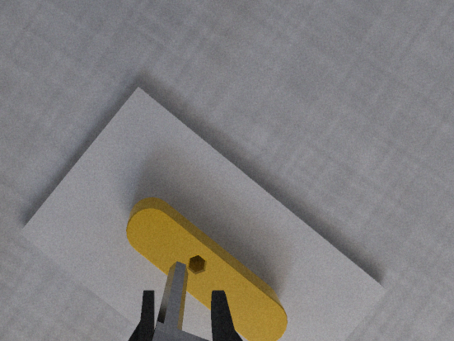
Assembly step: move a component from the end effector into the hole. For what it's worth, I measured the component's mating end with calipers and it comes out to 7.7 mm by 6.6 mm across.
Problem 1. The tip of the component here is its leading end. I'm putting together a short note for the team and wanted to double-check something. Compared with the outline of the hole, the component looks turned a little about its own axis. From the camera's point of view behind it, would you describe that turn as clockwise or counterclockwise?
Counterclockwise
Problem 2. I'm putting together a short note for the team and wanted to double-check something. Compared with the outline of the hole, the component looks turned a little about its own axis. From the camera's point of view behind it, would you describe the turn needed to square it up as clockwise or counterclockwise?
Clockwise
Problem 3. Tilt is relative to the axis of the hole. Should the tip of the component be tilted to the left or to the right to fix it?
The tip should be tilted to the left.
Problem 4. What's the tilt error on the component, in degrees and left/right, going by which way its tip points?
6° right
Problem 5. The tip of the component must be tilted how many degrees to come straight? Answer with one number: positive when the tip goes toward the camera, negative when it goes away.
+6°
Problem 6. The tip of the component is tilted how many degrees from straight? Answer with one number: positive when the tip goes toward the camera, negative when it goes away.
-6°
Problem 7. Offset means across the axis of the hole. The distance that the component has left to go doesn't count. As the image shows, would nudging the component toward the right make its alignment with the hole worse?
No
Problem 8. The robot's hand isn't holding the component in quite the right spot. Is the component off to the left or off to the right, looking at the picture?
It's off to the left.
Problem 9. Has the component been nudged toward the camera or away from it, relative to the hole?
Toward it
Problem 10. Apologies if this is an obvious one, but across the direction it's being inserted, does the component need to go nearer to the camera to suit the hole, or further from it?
further
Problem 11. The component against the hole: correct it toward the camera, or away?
away
